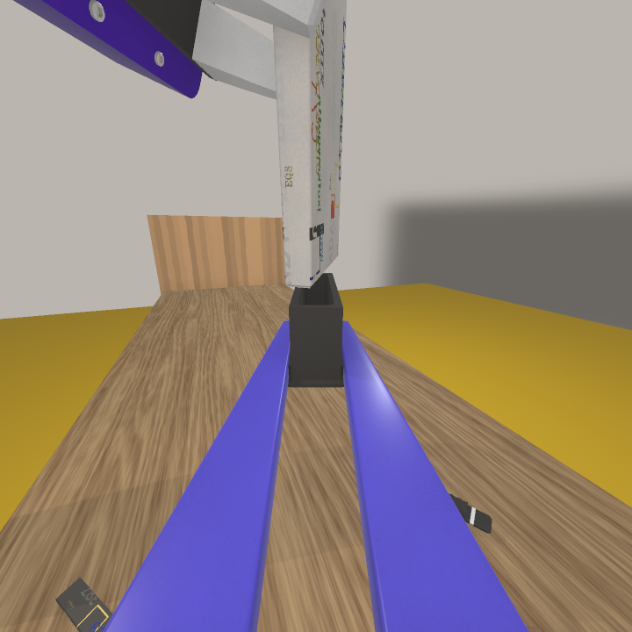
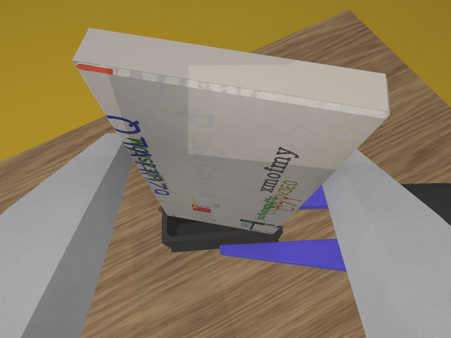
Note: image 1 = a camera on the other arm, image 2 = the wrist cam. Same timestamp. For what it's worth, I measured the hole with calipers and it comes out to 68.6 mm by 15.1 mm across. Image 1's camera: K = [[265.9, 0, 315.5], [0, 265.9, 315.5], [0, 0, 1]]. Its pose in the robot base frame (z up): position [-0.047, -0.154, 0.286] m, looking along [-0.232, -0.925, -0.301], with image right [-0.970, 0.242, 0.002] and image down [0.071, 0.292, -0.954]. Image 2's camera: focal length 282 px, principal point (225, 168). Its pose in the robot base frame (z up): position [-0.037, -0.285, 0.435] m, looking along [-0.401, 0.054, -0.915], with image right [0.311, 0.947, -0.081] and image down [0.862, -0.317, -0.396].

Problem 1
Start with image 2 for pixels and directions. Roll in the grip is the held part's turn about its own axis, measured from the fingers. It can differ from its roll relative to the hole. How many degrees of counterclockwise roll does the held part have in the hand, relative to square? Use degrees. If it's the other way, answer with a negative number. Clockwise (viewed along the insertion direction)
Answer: -9
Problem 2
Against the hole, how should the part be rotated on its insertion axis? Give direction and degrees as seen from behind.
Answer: Anticlockwise 14°
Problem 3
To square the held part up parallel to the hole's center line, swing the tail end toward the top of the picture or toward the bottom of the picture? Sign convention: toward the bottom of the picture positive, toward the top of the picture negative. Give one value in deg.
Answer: 0
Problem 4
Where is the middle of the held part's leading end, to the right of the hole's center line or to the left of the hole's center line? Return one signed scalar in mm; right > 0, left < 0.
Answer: 0.8
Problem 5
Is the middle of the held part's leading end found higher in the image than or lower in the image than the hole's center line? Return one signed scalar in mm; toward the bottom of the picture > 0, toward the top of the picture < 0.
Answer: -0.5
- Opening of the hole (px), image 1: (315, 285)
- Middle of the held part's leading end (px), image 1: (316, 269)
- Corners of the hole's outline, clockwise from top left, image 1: (304, 273), (327, 273), (334, 305), (297, 305)
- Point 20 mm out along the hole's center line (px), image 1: (315, 247)
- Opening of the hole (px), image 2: (221, 220)
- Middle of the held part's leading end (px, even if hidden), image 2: (221, 215)
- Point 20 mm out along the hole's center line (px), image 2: (218, 212)
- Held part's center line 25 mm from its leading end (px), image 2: (222, 203)
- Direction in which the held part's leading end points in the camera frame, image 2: [-0.03, 0.40, 0.91]
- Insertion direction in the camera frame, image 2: [0.05, 0.40, 0.92]
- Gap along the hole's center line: 9.1 mm
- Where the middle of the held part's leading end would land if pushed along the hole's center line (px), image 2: (222, 219)
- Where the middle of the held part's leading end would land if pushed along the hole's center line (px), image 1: (316, 286)
